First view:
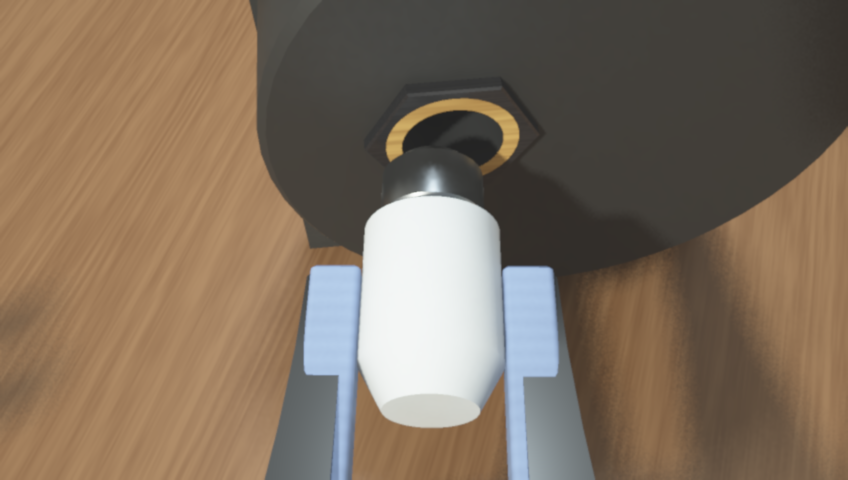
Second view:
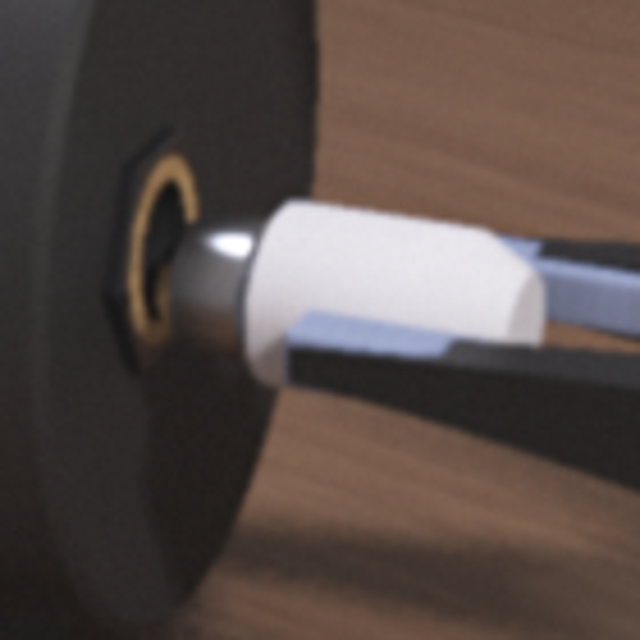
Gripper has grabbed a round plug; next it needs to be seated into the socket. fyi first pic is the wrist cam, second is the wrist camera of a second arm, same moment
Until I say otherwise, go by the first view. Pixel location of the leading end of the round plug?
(432, 167)
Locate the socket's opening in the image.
(452, 143)
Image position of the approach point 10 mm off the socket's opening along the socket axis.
(459, 189)
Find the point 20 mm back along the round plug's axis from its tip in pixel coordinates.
(431, 265)
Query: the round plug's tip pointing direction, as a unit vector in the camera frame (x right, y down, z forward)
[0.01, -0.85, 0.52]
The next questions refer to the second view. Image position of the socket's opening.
(163, 250)
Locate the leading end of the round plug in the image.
(179, 277)
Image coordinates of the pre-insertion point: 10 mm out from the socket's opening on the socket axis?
(240, 258)
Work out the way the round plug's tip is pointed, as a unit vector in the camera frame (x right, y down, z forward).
[-0.96, -0.21, 0.20]
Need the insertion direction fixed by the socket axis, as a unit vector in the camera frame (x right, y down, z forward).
[-0.98, -0.15, 0.11]
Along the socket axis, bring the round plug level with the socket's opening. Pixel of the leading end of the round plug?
(153, 274)
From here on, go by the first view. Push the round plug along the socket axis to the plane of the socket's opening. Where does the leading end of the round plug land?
(430, 151)
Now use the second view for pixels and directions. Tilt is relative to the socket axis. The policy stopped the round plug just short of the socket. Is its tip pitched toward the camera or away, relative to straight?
Its tip is pitched away from the camera.
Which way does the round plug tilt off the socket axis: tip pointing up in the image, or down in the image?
up
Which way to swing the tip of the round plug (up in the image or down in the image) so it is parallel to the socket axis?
down
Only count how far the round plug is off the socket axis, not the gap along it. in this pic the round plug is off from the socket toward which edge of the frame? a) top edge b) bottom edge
b
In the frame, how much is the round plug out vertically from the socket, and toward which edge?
3.1 mm, toward the bottom edge
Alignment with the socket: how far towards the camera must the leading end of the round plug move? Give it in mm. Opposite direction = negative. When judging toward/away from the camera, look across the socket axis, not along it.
-3.0
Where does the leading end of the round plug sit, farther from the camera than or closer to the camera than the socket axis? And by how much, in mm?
3.0 mm closer
